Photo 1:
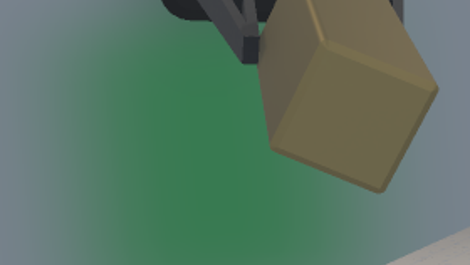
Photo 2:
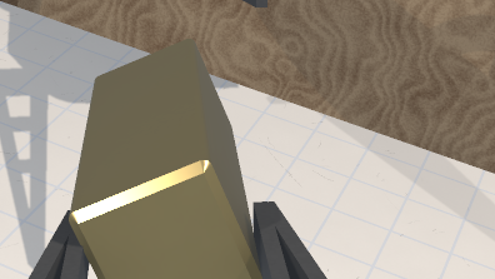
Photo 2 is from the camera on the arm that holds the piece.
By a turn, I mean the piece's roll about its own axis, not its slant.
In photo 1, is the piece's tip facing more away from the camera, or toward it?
Toward
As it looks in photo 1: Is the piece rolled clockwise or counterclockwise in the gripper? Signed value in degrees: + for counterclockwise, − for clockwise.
-21
